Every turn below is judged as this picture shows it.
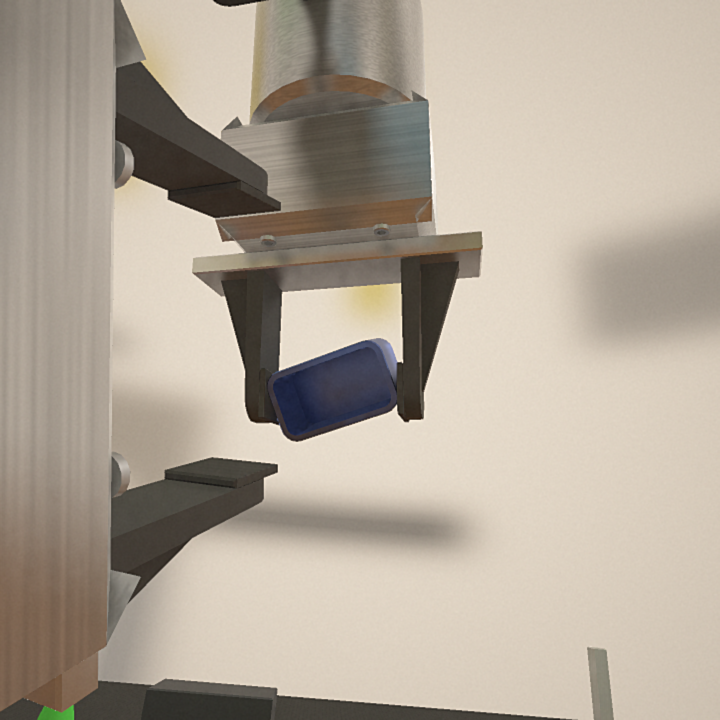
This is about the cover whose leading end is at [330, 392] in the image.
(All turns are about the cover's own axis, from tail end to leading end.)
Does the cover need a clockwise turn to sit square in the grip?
Yes
